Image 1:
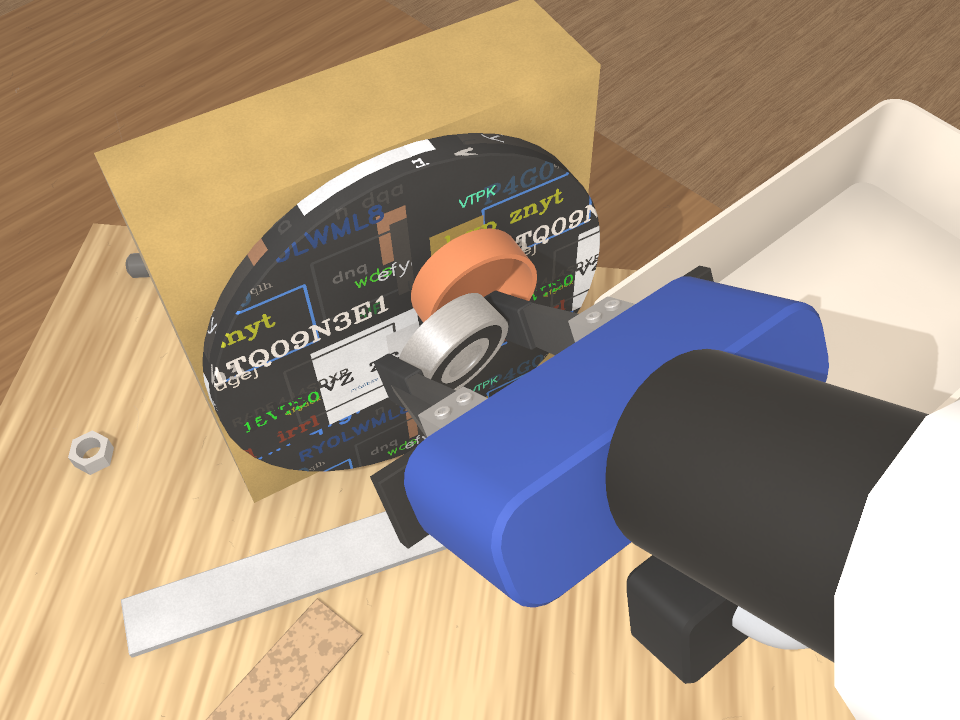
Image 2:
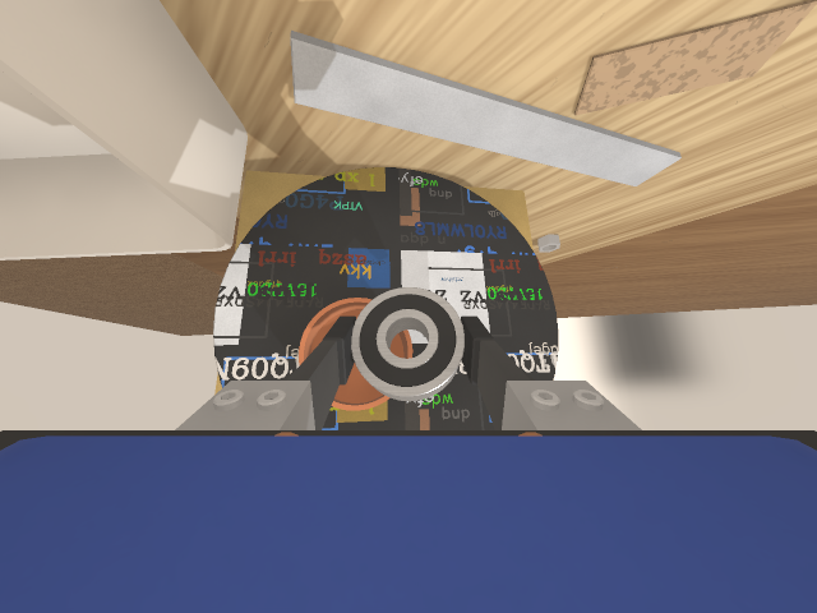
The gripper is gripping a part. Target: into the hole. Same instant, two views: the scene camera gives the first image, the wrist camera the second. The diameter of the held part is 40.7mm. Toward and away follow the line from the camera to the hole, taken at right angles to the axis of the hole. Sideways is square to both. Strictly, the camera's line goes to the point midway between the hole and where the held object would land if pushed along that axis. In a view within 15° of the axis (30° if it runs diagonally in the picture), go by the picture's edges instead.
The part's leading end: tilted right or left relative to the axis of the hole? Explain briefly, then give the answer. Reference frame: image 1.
Leading end at x=441, y=335
10 mm back along its center line: x=459, y=354
If it were straight, that would be at x=454, y=354
The difference has a component of 3.9 px right
At about 2.83 px/mm, that's 3.9 / 2.83 = 1.4 mm
Its tail end leans asin(1.4 / 10) = 8° that way, so its leading end points left
So: Left
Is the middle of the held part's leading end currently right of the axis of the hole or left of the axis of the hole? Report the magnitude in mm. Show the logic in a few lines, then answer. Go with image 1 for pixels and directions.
Leading end at x=441, y=335, hole at x=484, y=302
Gap along the axis ≈ 5.3 mm
Pushed straight in, it lands at x=434, y=325
Its miss has a component of 53.8 px left
Scale that way ≈ 2.75 px/mm
Offset = 53.8 / 2.75 = 19.6 mm
So: Left, 19.6 mm
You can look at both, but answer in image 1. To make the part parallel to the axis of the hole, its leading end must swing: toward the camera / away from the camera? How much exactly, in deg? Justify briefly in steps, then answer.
If it were straight, the part would be seen about 56° from end-on
It's seen about 69° from end-on
Its tail end leans 69 - 56 = 13° away from the camera, so its leading end points toward the camera
So: Away, 13°
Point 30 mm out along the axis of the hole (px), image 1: x=526, y=359
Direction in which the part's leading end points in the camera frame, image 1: [-0.65, -0.68, 0.32]
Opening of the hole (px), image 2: x=357, y=351
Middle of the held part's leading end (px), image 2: x=409, y=347
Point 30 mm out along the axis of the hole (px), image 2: x=355, y=339
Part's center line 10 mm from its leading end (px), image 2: x=407, y=340
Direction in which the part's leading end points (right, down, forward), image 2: [0.07, 0.41, 0.91]
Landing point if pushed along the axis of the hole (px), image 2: x=407, y=349
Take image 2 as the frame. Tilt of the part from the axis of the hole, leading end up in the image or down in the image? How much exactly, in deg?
Down, 9°
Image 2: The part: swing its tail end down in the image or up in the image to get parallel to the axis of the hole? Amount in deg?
Down, 9°
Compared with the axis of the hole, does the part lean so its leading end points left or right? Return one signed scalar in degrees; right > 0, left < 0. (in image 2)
12
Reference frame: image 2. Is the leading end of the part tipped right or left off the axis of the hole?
Right
